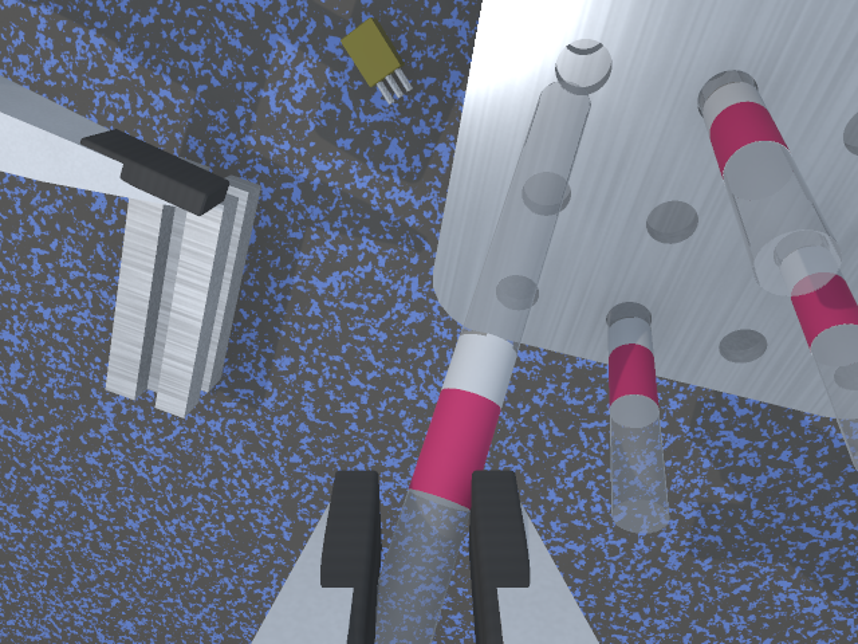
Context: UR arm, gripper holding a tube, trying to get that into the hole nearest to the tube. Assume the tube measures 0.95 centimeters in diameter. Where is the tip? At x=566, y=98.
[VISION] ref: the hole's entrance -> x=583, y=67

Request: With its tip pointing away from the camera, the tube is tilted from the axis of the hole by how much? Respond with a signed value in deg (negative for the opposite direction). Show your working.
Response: Tip at x=566, y=98
50 mm back along its center line: x=489, y=342
If it were straight, that would be at x=551, y=239
The difference has a component of 133.3 px farther from the camera
At about 5.68 px/mm, that's 133.3 / 5.68 = 23.5 mm
Its rear end leans asin(23.5 / 50) = 28° that way, so its tip points closer to the camera
So: -28
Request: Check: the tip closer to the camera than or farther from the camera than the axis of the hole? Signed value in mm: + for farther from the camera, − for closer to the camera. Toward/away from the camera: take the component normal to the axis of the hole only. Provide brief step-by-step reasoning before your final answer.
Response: Tip at x=566, y=98, hole at x=583, y=67
Gap along the axis ≈ 6.0 mm
Pushed straight in, it lands at x=567, y=86
Its miss has a component of 19.2 px farther from the camera
Scale that way ≈ 5.38 px/mm
Offset = 19.2 / 5.38 = 3.6 mm
So: +3.6
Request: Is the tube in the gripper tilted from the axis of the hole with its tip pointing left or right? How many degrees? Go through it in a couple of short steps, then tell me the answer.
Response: Tip at x=566, y=98
50 mm back along its center line: x=489, y=342
If it were straight, that would be at x=551, y=239
The difference has a component of 62.2 px left
At about 7.07 px/mm, that's 62.2 / 7.07 = 8.8 mm
Its rear end leans asin(8.8 / 50) = 10° that way, so its tip points right
So: Right, 10°
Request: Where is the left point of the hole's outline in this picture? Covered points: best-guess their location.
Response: x=555, y=67
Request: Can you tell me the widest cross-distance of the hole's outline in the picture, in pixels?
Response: 59 px
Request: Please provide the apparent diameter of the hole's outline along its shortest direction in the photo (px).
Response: 54 px
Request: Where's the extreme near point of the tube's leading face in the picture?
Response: x=565, y=80
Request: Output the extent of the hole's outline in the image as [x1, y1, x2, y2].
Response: [555, 38, 612, 95]
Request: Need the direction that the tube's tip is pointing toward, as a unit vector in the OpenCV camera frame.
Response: [0.32, -0.89, 0.34]
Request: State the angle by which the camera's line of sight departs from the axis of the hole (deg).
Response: 18°
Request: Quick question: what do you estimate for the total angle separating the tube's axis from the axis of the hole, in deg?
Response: 30°
